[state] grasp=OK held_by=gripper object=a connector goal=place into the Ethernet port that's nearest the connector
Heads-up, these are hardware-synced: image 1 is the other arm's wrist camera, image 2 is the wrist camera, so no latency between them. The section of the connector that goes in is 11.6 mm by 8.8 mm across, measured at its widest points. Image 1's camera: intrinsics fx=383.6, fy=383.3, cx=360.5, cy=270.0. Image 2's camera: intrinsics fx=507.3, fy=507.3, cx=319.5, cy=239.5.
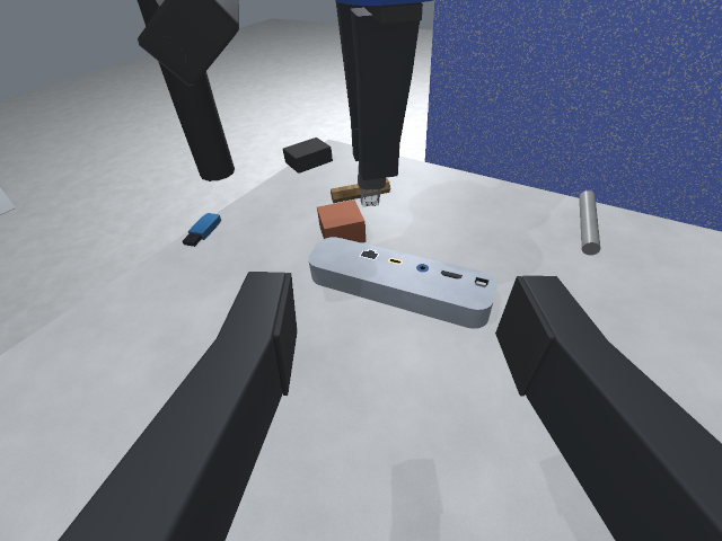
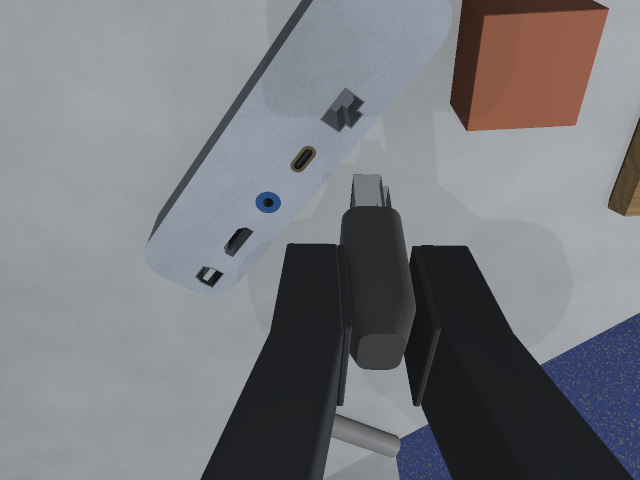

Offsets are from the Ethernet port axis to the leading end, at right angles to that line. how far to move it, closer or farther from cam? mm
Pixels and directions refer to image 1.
closer, 3 mm
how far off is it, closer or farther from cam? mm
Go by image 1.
farther, 3 mm
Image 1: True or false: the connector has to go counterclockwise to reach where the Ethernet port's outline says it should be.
False.
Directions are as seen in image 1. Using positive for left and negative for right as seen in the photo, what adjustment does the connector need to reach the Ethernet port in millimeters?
+2 mm
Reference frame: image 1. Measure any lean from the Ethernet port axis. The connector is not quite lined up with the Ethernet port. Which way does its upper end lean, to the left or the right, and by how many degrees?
To the right, 7°
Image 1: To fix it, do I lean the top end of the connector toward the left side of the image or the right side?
Left side
